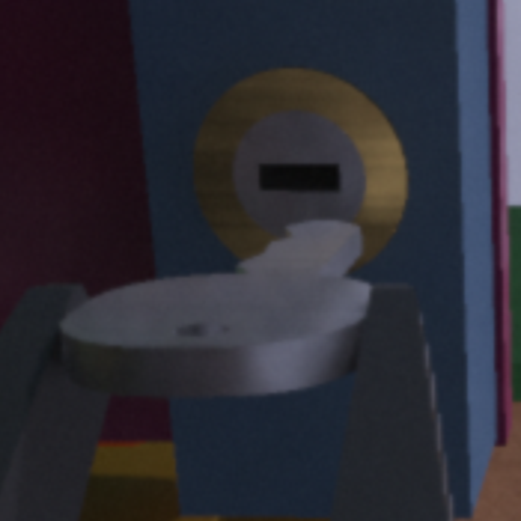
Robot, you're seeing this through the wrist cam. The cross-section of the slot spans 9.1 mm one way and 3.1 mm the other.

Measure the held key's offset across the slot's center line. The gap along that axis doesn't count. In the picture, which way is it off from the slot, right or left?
right
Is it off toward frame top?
No
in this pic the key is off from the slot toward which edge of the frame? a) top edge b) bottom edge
b
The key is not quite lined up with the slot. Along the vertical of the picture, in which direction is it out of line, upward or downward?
Downward
